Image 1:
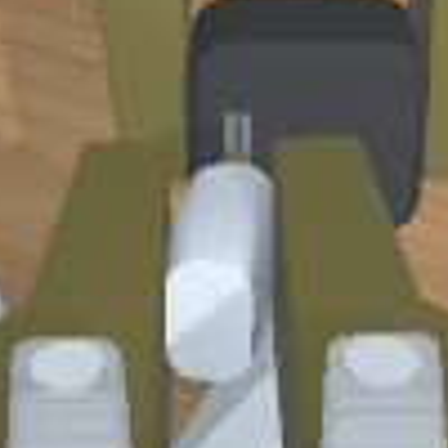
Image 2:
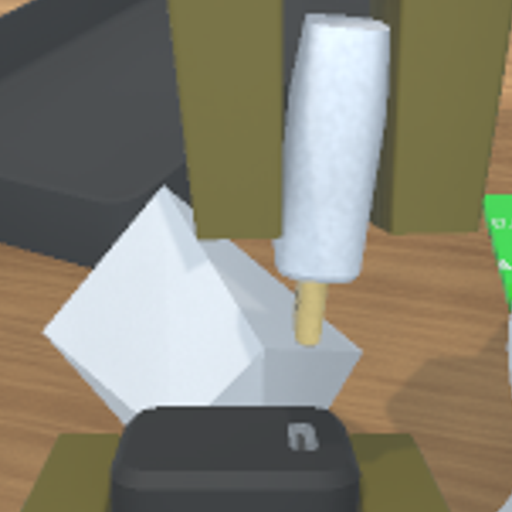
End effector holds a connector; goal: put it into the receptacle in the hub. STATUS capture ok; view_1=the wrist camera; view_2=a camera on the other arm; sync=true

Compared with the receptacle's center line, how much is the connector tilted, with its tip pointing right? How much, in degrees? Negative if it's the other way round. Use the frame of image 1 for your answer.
5
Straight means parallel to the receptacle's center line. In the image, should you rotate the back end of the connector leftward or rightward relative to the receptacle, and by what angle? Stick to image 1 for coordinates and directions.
Rightward, 5°
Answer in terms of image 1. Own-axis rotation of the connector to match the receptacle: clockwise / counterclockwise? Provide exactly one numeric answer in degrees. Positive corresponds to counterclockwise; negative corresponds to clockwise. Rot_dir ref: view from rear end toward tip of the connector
0
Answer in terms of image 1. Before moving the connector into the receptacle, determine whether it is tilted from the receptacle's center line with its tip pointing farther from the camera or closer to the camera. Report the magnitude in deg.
9 degrees farther
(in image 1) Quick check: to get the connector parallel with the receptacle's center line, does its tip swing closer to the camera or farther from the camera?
Closer
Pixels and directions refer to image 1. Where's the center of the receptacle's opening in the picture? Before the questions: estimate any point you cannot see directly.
(238, 146)
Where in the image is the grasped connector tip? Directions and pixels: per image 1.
(238, 199)
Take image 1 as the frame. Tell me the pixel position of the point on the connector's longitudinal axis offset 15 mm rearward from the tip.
(224, 258)
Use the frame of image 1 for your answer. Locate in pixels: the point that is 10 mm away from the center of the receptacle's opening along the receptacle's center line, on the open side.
(238, 192)
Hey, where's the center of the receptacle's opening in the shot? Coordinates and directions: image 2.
(302, 436)
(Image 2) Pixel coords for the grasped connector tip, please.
(305, 330)
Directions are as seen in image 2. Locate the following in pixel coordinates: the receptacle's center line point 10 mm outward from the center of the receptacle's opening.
(305, 343)
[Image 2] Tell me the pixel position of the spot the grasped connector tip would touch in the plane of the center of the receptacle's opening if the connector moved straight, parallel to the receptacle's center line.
(301, 436)
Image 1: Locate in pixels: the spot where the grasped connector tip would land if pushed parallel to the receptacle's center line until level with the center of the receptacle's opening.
(239, 146)
